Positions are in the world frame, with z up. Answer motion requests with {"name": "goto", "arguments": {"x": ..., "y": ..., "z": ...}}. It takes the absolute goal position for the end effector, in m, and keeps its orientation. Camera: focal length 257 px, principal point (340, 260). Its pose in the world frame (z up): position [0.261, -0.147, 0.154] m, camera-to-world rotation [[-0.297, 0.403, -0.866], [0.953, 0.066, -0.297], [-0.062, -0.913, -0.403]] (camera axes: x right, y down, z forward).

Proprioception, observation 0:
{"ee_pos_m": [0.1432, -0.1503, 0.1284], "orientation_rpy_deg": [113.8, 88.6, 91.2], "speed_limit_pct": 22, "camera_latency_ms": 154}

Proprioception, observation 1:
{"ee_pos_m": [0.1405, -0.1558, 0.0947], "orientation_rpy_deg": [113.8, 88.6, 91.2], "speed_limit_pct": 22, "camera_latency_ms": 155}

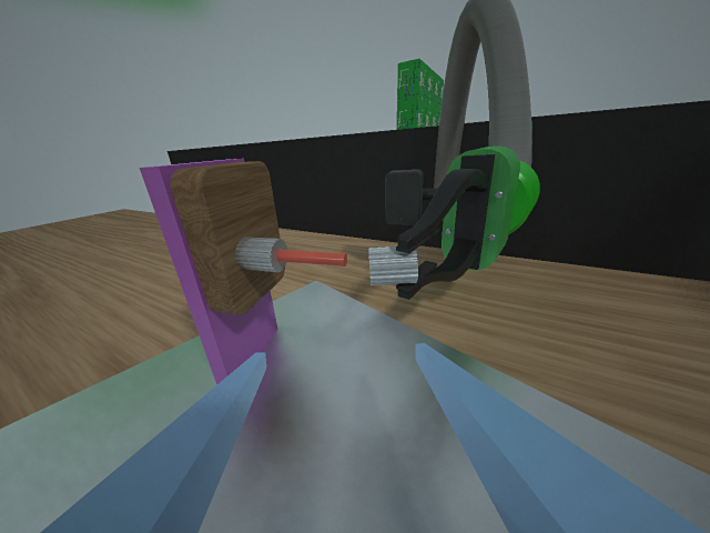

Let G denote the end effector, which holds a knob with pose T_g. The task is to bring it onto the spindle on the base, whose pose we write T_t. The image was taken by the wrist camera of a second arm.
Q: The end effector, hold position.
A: {"name": "goto", "arguments": {"x": 0.1405, "y": -0.1558, "z": 0.0947}}
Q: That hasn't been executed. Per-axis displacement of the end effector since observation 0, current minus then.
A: [-0.0027, -0.0055, -0.0337]
